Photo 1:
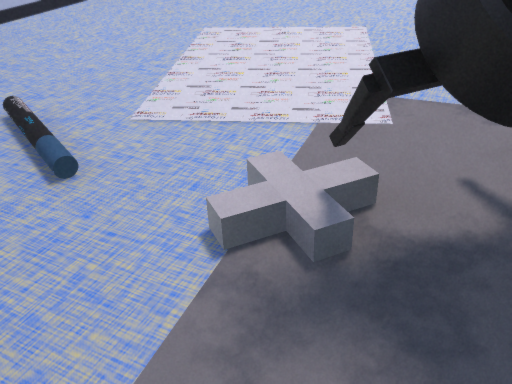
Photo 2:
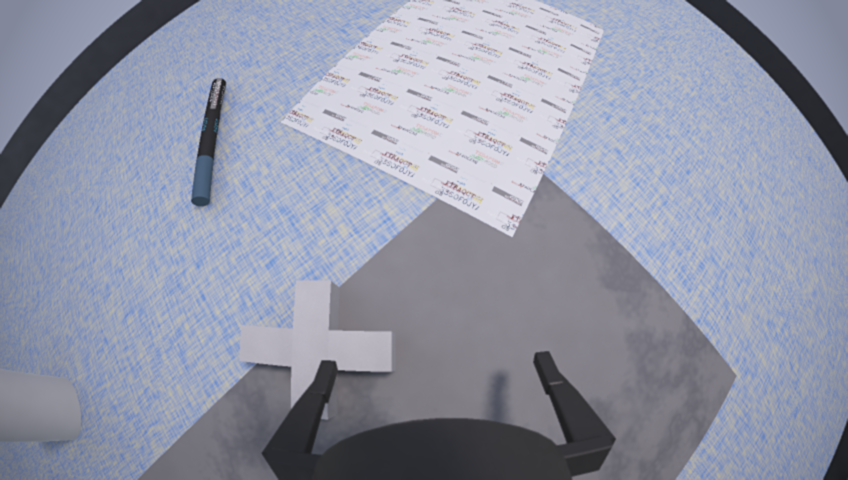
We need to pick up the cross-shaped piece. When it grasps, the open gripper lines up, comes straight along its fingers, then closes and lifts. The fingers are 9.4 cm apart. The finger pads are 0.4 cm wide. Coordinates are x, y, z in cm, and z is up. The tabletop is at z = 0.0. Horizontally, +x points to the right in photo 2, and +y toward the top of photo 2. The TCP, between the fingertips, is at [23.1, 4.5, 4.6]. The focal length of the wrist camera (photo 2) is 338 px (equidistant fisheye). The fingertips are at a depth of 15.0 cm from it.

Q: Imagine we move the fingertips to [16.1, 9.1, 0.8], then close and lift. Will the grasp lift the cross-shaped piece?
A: Yes.

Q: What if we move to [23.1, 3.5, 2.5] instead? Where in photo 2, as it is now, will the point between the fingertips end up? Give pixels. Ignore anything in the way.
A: [435, 381]

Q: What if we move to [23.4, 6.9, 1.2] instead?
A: [440, 322]

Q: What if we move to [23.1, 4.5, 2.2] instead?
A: [434, 363]
